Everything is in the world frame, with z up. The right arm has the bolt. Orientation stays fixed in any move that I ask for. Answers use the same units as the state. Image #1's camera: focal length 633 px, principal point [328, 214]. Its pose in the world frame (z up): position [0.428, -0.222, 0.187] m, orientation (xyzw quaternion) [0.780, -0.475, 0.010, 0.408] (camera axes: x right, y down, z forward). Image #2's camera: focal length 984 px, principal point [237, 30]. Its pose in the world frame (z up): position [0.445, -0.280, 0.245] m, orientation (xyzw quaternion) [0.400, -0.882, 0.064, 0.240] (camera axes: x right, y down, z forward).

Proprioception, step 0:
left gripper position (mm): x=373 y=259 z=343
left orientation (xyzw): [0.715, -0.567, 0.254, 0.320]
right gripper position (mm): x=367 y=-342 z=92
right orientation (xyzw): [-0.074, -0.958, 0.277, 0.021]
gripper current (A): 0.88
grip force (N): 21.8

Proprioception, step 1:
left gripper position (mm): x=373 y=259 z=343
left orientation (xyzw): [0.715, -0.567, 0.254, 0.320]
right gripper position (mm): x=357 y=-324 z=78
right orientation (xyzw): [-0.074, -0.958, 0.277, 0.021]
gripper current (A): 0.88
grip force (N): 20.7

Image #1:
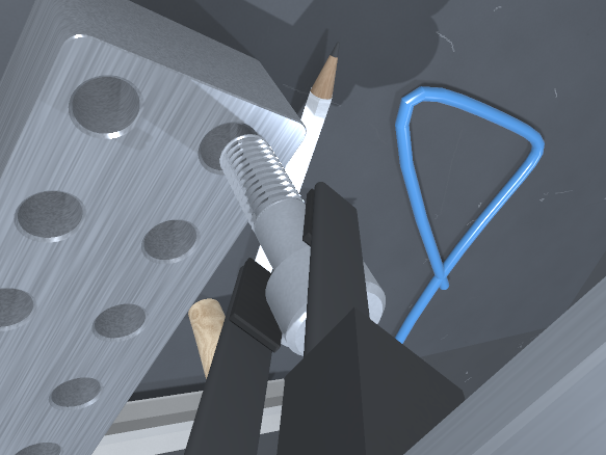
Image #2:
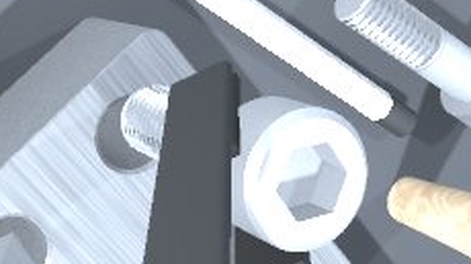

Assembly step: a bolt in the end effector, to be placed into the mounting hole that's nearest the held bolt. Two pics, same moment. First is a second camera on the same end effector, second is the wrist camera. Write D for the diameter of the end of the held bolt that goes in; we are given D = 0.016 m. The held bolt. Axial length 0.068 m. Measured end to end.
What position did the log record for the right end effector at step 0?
x=367 y=-342 z=92
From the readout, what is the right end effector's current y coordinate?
-324 mm
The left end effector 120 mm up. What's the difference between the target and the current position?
x=0 y=0 z=120
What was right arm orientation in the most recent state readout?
[-0.074, -0.958, 0.277, 0.021]
